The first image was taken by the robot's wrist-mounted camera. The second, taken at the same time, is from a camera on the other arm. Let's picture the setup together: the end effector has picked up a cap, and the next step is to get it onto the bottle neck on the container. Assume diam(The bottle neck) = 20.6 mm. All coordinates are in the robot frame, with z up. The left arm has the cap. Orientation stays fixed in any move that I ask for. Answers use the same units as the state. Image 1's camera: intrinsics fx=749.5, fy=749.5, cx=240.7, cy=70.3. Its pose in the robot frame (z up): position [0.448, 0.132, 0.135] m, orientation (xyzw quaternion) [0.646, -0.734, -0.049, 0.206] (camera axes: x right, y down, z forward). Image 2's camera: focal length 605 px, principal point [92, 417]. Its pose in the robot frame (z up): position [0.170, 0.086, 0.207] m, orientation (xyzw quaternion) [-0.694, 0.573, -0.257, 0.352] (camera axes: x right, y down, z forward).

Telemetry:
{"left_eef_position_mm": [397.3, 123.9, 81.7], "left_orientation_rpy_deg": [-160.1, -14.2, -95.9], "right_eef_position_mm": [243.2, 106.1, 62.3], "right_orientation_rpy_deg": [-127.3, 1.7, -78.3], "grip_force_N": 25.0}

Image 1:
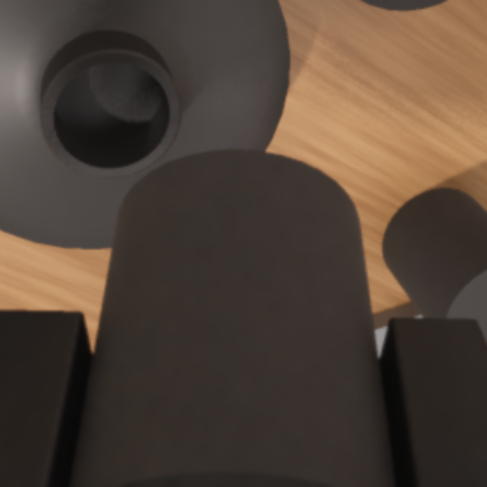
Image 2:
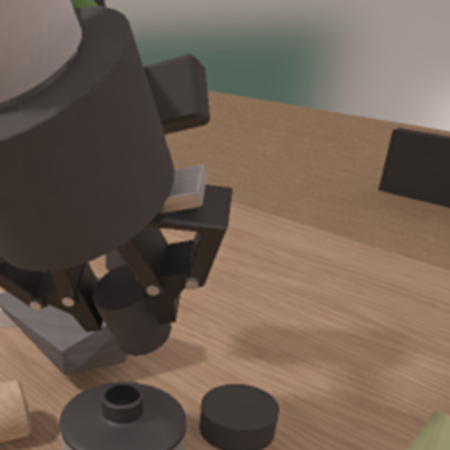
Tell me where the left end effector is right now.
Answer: [397.3, 123.9, 81.7]
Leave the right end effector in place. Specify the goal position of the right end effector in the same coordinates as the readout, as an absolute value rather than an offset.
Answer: [243.2, 106.1, 62.3]
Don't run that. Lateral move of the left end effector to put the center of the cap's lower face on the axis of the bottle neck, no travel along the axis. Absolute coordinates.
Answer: [397.5, 134.3, 81.7]
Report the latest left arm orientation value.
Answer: [-160.1, -14.2, -95.9]
